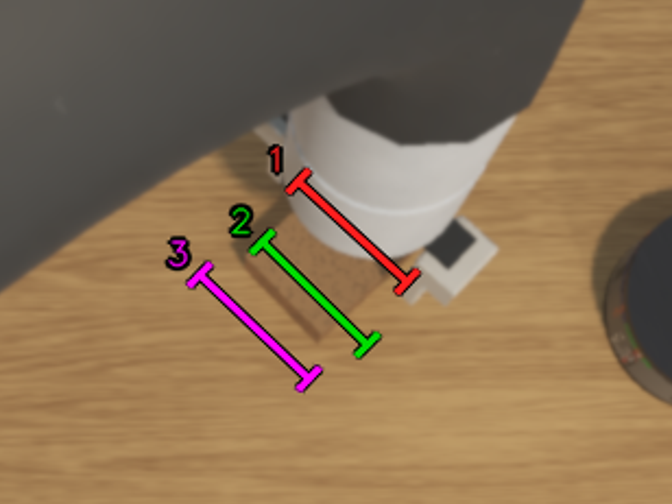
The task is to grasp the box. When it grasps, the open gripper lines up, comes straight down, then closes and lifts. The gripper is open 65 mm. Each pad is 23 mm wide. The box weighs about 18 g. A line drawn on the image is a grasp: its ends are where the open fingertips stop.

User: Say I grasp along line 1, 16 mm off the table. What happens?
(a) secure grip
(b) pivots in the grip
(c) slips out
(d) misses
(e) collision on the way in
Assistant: a
